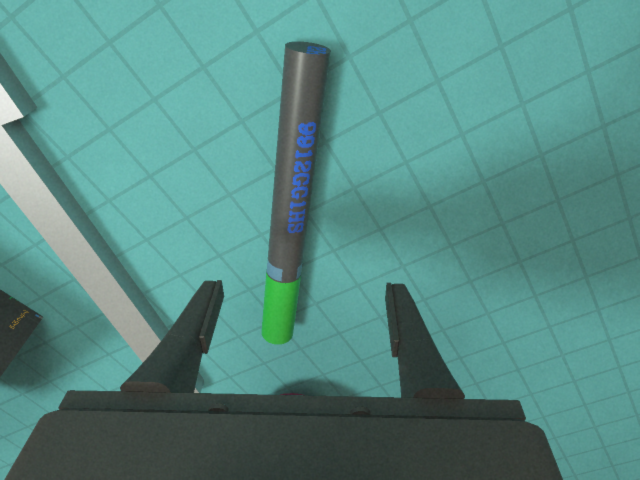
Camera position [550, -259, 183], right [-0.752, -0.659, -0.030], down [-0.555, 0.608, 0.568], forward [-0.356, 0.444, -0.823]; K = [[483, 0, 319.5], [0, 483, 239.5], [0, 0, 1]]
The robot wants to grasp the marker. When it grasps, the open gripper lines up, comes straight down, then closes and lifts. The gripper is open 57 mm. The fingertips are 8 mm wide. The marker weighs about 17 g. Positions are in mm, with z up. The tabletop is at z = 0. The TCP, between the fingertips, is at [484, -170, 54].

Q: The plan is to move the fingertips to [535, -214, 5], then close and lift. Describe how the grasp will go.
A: It's held firmly, and lifts cleanly.

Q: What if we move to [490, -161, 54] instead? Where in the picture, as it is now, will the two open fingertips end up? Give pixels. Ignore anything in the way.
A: [194, 292] and [354, 295]

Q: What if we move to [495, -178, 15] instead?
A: [231, 200] and [372, 202]
